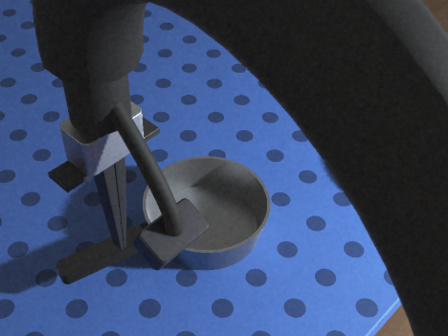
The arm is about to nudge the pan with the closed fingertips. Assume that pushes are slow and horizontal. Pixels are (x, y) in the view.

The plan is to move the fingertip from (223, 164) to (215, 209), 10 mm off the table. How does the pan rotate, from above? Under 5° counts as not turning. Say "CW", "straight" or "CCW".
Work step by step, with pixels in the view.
In the view, it goes mostly down.
The center of mass is at (200, 219).
The push's line passes right of the center of mass.
Pushing down, right of the center of mass, turns it clockwise.
Answer: CW
